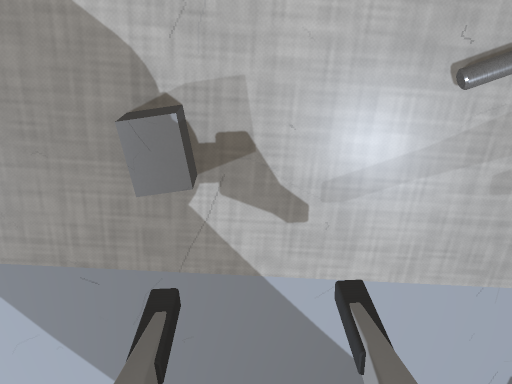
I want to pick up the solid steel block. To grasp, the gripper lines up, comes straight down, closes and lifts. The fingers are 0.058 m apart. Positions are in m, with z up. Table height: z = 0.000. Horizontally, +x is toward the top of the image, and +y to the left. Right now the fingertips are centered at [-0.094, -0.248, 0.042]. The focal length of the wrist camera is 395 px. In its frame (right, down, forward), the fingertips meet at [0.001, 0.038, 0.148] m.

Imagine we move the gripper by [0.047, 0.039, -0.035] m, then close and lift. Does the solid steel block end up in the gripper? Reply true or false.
true

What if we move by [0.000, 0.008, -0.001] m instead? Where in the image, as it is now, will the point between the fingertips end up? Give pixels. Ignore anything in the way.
[236, 291]

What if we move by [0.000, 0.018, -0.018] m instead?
[213, 267]
